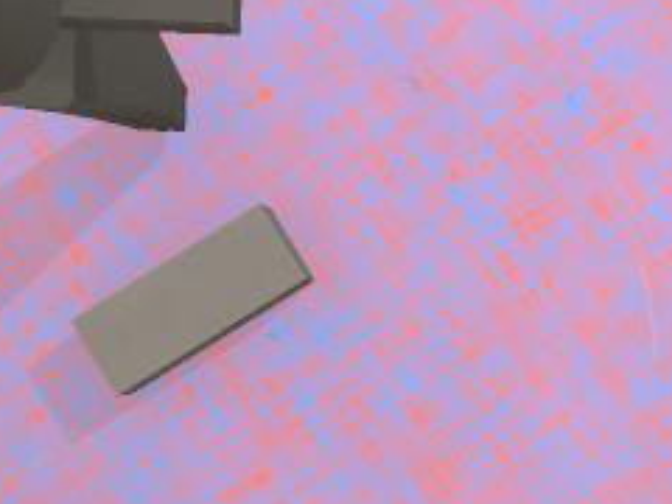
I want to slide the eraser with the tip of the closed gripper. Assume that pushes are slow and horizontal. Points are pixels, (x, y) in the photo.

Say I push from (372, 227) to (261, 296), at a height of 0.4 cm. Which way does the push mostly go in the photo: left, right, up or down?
left

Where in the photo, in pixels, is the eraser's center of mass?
(195, 300)

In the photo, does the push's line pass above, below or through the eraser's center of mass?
Below it

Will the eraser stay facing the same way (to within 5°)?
No.
